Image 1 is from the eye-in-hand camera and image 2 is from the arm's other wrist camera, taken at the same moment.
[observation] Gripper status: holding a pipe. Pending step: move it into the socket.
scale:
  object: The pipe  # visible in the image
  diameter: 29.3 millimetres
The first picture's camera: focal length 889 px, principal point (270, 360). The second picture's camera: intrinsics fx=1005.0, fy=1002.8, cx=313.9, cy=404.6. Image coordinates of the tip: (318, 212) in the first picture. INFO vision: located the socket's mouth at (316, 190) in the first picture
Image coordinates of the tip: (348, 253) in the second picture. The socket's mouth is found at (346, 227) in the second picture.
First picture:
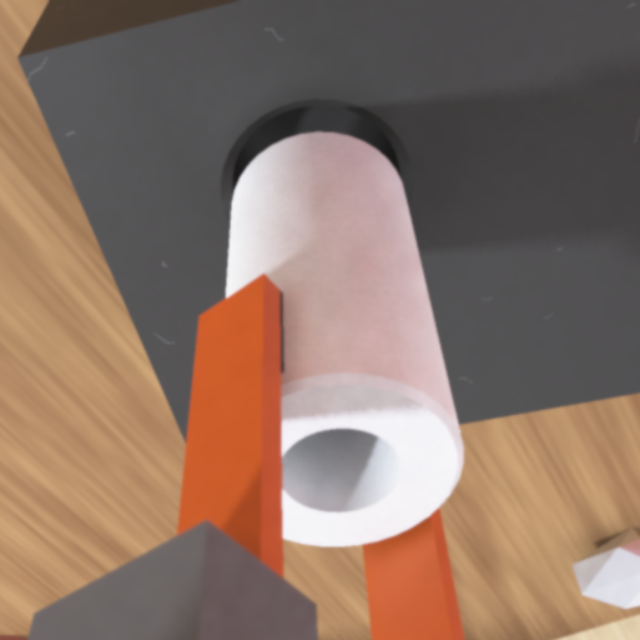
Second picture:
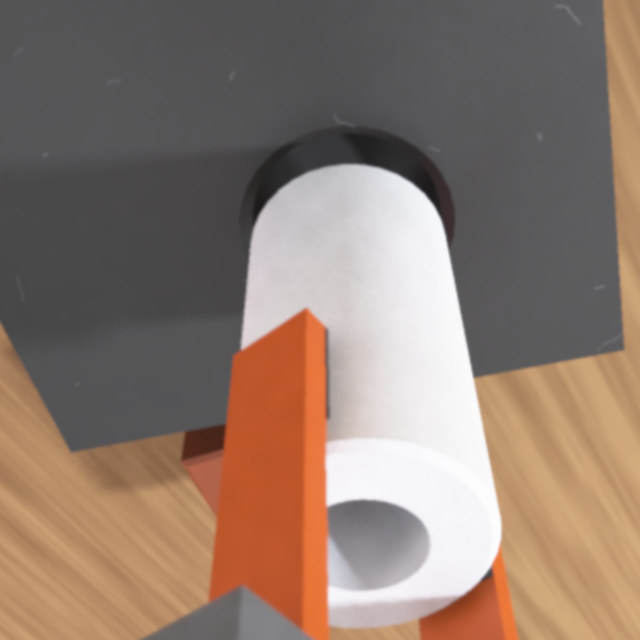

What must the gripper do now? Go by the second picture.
It's lined up and straight, so push it straight in.
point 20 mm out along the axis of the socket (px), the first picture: (322, 254)
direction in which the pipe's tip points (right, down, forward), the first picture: [0.00, -0.64, 0.77]
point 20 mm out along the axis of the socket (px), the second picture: (349, 299)
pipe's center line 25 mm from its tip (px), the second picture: (352, 353)
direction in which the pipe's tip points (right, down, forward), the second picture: [0.00, -0.64, 0.77]
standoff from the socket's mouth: 7.6 mm
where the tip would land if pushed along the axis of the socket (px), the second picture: (347, 228)
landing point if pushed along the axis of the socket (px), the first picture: (316, 190)
